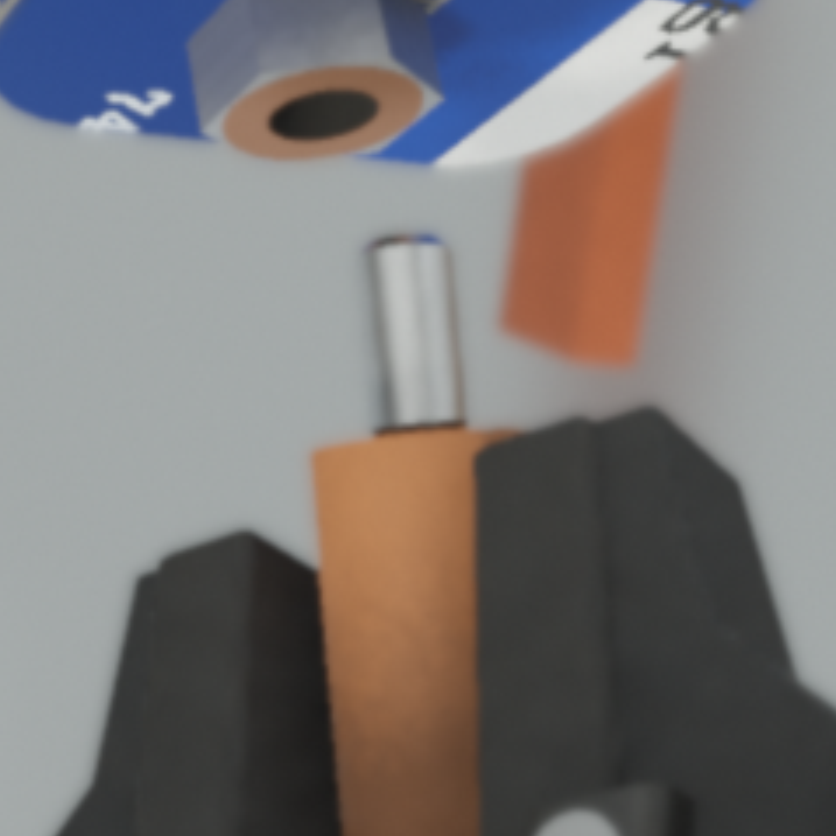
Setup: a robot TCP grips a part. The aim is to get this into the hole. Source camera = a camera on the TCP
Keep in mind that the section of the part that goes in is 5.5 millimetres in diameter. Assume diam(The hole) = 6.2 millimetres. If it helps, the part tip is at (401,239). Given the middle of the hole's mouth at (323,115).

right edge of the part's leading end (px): (437,236)
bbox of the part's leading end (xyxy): [366, 232, 437, 247]
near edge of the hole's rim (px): (317,90)
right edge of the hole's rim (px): (379,104)
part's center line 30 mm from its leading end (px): (456,803)
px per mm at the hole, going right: 18.4
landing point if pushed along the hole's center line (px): (378,117)
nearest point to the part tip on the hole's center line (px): (346,239)
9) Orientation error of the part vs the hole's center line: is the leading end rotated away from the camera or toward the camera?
toward
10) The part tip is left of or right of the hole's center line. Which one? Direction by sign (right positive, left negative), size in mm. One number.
2.9
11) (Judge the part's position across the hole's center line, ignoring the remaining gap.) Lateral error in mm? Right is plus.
2.9 mm
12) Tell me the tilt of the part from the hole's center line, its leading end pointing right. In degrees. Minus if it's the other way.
5
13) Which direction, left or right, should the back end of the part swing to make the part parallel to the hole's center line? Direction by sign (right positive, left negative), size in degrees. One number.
5
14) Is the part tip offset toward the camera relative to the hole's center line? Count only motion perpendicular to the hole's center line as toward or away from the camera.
no
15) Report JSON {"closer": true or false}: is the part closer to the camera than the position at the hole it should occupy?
{"closer": false}
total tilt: 11°
